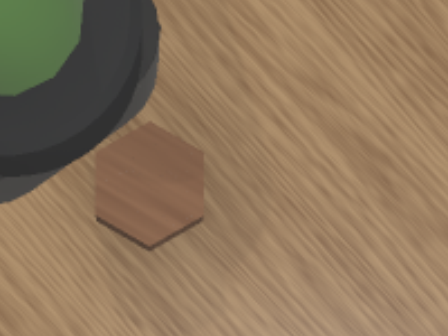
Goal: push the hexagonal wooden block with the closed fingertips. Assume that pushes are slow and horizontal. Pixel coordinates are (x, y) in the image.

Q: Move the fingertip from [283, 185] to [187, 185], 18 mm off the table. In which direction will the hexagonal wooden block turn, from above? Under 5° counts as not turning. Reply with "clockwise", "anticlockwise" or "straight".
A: straight
